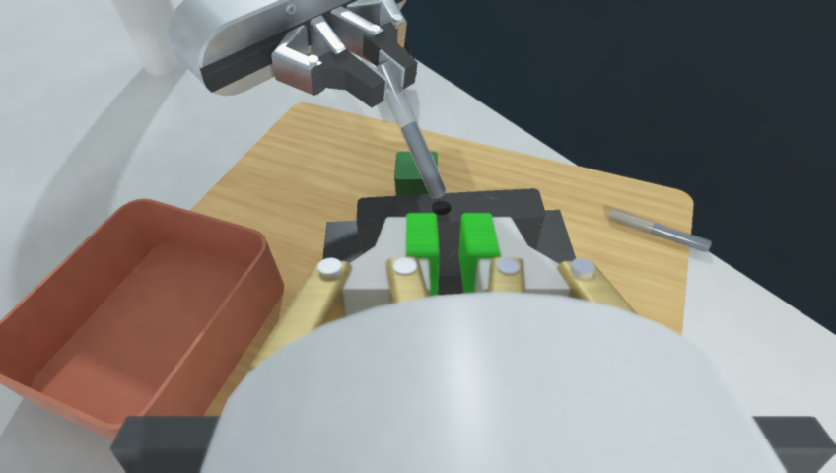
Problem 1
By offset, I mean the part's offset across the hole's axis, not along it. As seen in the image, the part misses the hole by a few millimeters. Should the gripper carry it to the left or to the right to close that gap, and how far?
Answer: To the right, 1.2 mm
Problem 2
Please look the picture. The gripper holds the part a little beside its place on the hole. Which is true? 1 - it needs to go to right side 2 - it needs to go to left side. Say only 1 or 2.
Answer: 1
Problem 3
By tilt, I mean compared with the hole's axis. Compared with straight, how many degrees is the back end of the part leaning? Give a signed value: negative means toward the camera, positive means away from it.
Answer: +22.7°
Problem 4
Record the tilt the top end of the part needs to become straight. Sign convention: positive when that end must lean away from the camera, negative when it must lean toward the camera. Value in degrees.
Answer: -22.7°
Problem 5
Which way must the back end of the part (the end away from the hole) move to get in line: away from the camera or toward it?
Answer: Toward it
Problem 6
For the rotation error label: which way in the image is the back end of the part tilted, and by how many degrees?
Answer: Left, 22.8°
